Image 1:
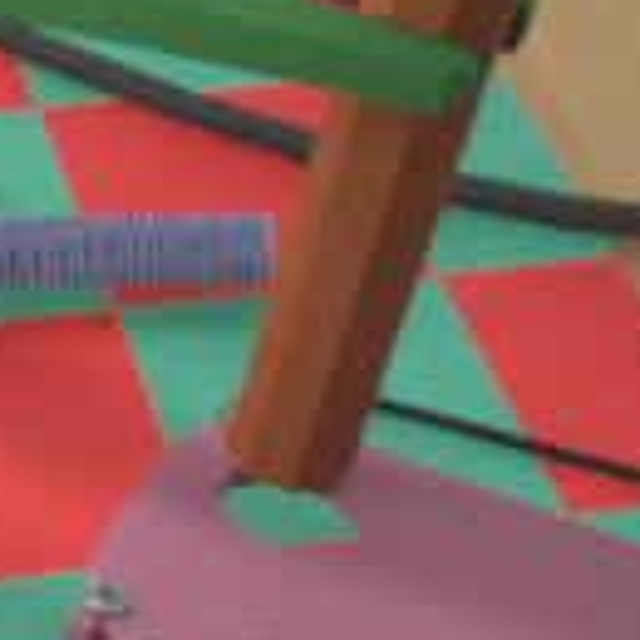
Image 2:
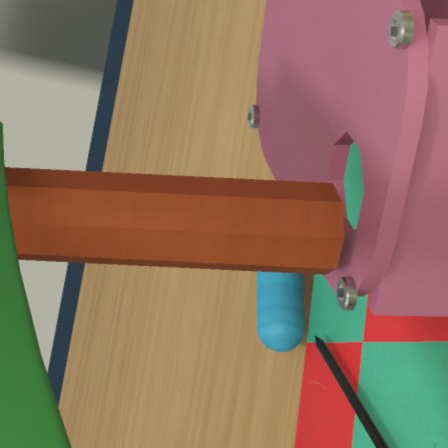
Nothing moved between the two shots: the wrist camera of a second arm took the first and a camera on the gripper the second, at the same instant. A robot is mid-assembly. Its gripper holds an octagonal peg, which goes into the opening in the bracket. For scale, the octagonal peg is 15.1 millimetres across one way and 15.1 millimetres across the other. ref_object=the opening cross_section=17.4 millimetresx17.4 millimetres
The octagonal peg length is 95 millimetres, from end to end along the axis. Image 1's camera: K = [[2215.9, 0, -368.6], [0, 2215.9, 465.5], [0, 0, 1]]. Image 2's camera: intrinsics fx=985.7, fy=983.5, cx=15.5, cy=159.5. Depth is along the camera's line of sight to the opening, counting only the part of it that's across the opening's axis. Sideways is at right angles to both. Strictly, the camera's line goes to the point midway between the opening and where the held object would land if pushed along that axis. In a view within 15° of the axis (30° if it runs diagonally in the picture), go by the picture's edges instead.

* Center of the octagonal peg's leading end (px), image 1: (288, 455)
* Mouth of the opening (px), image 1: (291, 507)
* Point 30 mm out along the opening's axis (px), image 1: (355, 305)
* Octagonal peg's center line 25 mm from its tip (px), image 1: (341, 292)
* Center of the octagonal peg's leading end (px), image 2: (328, 229)
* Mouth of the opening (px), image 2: (344, 185)
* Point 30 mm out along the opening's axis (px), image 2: (172, 182)
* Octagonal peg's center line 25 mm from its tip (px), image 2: (185, 222)
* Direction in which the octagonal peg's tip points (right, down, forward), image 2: [1.00, 0.05, 0.00]
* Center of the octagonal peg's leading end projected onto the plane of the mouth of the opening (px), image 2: (343, 229)
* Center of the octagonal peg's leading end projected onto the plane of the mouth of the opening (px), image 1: (283, 471)

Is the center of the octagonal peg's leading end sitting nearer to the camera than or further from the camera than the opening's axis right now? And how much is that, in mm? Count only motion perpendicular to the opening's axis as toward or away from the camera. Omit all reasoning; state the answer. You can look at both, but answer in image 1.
7.4 mm further

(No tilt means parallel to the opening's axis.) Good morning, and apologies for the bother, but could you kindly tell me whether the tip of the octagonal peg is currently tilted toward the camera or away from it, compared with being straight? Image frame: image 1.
Away

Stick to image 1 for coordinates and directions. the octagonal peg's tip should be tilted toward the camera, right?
yes

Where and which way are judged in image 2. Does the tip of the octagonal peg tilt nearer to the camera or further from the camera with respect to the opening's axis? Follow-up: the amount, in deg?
0°
